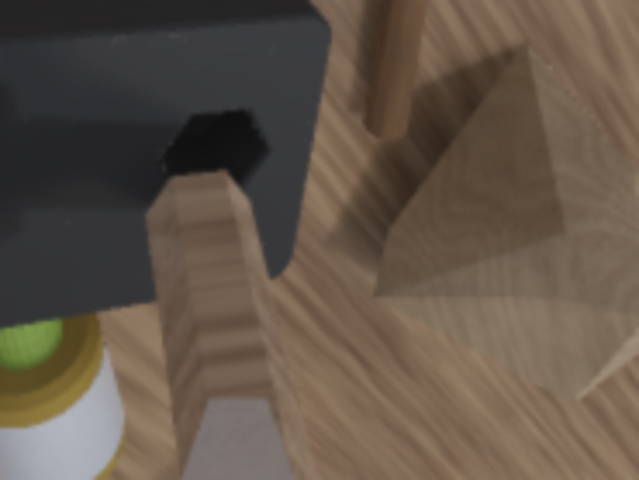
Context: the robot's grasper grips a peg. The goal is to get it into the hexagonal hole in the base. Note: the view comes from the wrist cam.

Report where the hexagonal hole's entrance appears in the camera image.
(214, 156)

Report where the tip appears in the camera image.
(197, 202)

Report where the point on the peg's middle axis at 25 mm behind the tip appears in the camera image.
(230, 378)

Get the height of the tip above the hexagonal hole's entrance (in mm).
6 mm

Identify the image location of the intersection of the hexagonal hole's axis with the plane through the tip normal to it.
(230, 186)

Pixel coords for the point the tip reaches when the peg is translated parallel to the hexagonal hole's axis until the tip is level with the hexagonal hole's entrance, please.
(182, 172)

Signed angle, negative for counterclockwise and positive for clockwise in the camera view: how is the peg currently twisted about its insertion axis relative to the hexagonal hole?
-8°

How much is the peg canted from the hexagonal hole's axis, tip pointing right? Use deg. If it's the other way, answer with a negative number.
+11

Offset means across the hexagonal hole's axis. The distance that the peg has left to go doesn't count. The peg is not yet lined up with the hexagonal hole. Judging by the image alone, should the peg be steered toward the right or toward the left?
Toward the right

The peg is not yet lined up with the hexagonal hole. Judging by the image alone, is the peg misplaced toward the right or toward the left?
Toward the left
